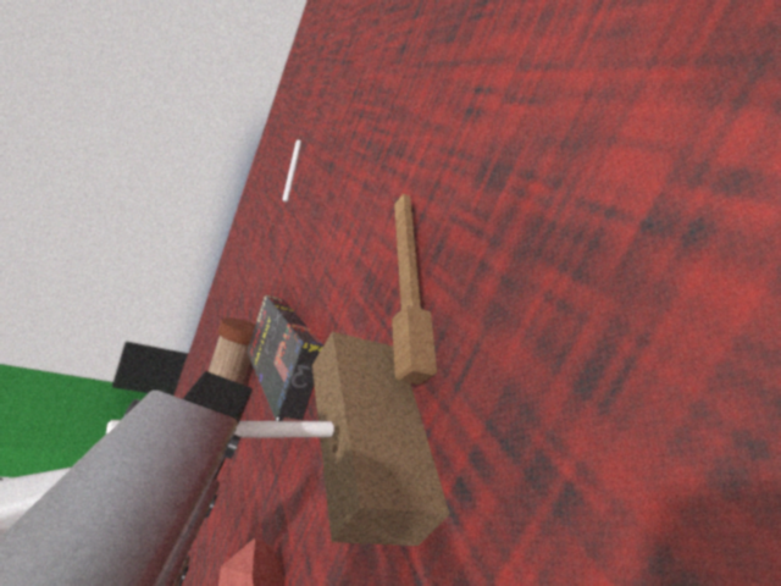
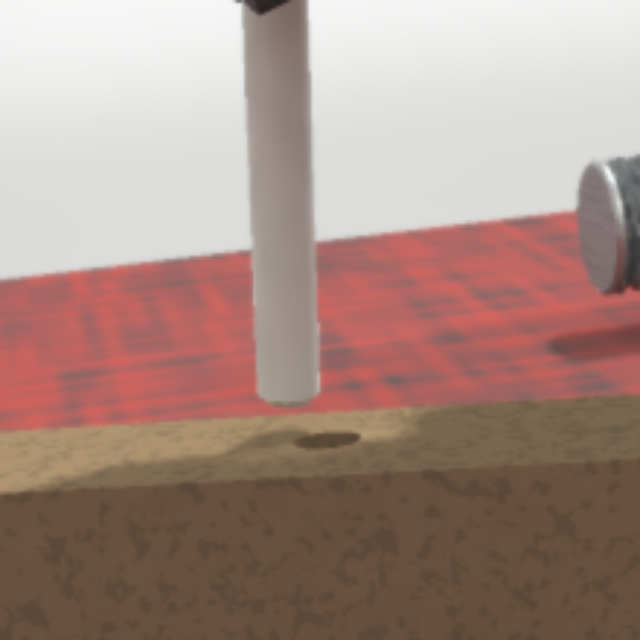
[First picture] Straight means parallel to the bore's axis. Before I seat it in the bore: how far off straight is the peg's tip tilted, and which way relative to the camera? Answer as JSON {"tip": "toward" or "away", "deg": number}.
{"tip": "toward", "deg": 2.0}

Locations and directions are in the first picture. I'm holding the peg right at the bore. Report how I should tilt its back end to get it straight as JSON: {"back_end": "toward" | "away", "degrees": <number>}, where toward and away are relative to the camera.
{"back_end": "toward", "degrees": 2.0}

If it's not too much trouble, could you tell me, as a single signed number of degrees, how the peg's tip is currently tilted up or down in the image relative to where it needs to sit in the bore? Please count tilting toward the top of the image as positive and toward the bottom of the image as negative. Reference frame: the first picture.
+7.7°

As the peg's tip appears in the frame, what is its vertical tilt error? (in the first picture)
Tip tilted up

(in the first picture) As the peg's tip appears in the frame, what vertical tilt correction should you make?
Tip tilted down

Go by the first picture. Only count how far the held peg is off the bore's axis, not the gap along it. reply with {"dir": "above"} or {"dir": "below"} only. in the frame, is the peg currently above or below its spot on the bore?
{"dir": "above"}

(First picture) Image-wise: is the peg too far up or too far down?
Too far up

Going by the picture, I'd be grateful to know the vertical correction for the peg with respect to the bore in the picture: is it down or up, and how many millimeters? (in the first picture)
Down, 4.6 mm
